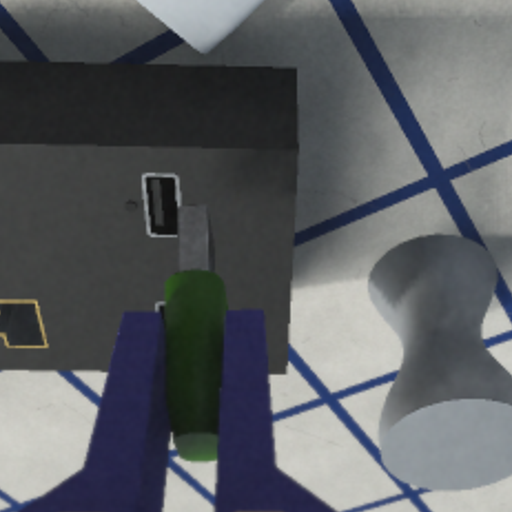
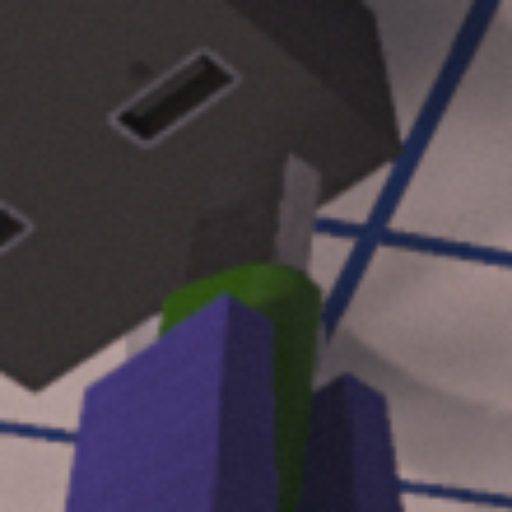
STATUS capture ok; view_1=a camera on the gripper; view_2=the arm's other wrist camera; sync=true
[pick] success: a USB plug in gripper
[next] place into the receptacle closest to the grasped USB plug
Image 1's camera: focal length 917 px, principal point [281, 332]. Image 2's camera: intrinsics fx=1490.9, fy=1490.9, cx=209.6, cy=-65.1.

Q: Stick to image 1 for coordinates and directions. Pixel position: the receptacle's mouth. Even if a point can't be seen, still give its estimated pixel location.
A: [162, 206]
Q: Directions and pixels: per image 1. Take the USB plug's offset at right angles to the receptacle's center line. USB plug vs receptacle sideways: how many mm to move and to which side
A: 5.7 mm, left
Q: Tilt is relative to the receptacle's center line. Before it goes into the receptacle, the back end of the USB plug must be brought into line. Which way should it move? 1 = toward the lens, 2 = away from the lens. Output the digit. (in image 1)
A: 1
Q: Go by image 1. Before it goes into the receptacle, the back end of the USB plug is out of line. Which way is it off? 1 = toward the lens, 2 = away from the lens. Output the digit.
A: 2
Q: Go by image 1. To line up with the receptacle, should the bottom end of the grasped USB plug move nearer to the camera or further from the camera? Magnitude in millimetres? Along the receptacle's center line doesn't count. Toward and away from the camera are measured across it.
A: further, 5.7 mm
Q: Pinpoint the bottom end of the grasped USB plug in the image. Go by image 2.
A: [260, 180]
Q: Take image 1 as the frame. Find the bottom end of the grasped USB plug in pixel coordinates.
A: [196, 225]
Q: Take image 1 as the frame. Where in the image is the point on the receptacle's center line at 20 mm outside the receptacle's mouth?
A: [151, 291]
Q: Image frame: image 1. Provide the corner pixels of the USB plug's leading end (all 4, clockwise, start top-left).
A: [177, 205], [207, 203], [214, 244], [186, 245]
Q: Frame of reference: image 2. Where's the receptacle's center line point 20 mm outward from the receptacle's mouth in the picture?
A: [178, 248]
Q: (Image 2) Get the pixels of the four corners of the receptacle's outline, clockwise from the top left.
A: [113, 118], [203, 52], [236, 79], [146, 143]
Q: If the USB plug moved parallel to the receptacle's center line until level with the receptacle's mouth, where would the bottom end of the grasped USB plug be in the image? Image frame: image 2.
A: [253, 107]
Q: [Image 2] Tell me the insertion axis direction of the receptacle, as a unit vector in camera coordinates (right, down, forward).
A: [-0.04, -0.57, 0.82]
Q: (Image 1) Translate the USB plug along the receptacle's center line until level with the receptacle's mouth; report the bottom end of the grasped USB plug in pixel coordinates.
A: [200, 183]
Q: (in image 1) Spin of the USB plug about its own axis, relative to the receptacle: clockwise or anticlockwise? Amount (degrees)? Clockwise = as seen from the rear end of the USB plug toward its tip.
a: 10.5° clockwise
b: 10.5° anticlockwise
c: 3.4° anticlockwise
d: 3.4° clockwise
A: c
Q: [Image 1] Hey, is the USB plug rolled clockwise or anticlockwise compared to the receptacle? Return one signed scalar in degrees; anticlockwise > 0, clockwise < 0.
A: 3.4
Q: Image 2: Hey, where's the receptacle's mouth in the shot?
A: [174, 98]
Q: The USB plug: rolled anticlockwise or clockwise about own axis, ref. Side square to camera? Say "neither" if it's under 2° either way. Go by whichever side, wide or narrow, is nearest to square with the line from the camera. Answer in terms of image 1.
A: anticlockwise
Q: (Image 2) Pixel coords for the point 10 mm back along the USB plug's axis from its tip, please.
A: [245, 275]
